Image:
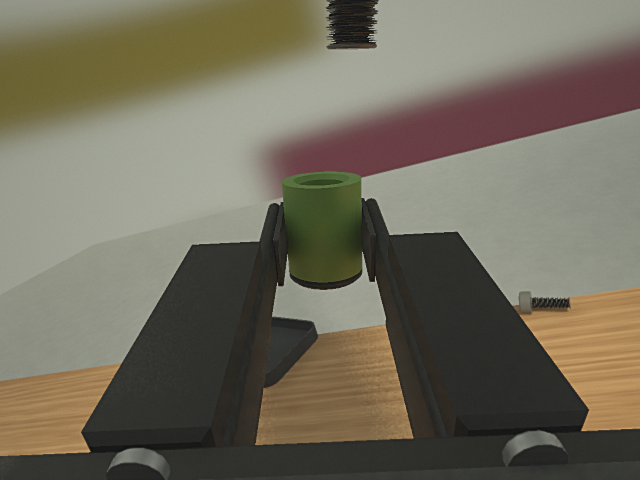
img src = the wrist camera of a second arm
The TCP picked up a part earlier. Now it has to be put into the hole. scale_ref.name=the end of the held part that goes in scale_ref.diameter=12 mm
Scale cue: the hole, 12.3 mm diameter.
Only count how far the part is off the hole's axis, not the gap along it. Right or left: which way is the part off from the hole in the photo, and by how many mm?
Right, 8.5 mm

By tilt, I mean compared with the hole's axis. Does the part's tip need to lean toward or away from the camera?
It needs to lean toward the camera.
